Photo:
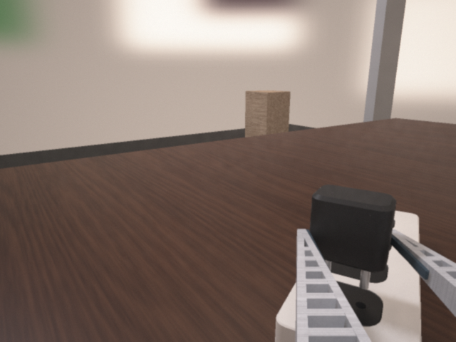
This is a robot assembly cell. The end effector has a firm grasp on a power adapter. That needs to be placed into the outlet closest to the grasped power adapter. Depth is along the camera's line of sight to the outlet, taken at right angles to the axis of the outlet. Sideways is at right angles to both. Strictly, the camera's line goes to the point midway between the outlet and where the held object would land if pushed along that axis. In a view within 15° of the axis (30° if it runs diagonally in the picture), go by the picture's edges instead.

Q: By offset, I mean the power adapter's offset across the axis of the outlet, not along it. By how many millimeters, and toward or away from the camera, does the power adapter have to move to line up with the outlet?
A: 5 mm toward the camera.

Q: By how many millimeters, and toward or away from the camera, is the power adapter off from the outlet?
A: 5 mm away from the camera.

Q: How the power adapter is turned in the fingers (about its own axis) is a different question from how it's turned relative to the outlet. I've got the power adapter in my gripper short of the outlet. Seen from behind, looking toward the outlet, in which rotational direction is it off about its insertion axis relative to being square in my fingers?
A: Clockwise

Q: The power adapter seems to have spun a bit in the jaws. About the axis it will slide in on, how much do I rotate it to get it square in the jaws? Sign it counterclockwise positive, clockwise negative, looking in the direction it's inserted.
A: 30.6°
